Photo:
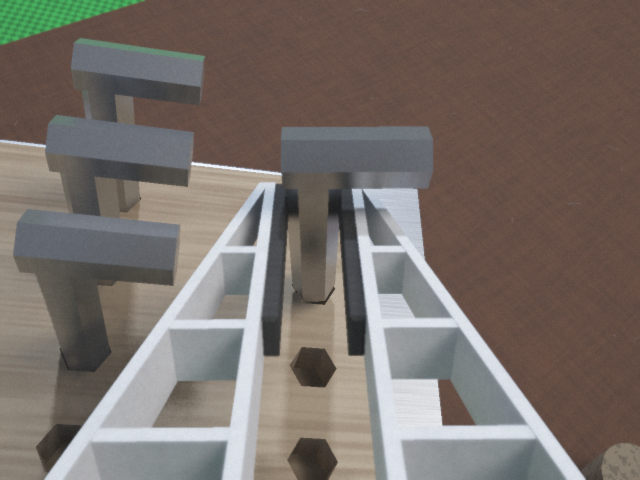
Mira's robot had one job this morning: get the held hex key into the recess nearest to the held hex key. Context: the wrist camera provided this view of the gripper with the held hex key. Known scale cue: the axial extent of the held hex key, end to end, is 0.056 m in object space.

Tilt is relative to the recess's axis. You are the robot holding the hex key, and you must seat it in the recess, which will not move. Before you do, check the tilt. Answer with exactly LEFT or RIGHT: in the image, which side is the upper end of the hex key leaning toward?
LEFT
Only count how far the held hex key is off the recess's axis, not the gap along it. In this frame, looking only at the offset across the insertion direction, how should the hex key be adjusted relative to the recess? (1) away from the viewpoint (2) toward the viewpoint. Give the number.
1
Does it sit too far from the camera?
No.
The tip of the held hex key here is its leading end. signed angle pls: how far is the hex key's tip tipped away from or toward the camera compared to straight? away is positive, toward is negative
+9.9°
